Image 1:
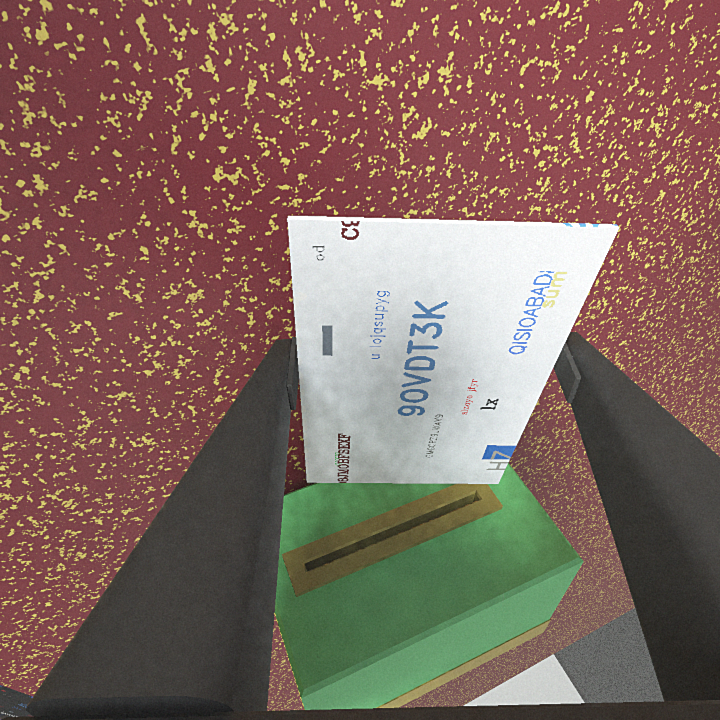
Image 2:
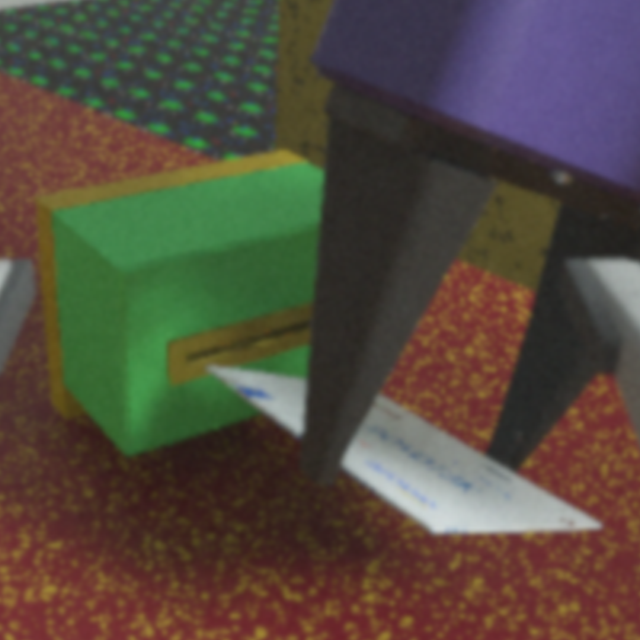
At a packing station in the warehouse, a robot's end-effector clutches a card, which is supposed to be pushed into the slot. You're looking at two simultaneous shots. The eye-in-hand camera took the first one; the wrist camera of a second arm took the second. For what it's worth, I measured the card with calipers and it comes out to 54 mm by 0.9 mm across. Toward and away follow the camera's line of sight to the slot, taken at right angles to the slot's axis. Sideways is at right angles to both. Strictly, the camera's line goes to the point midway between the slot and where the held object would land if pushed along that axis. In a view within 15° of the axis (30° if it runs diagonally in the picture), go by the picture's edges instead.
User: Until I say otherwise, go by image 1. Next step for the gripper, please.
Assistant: Tilt the card's rear end 4° to the left and 4° further from the camera, pivoting on its tip. Roll it 23° anticlockwise, as seen from its rear end. Move the card 0.12 cm to the left and 0.69 cm nearer to the camera. Then slide it straight in.
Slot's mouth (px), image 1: (395, 529)
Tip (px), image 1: (403, 482)
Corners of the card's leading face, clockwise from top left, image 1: (312, 480), (492, 481), (493, 484), (311, 483)
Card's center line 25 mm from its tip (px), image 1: (413, 432)
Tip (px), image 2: (292, 379)
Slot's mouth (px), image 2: (277, 334)
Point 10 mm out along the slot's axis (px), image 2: (298, 350)
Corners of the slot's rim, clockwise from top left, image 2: (186, 356), (359, 306), (358, 314), (187, 364)
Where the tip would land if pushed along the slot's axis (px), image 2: (262, 356)
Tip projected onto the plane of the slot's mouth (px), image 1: (401, 508)
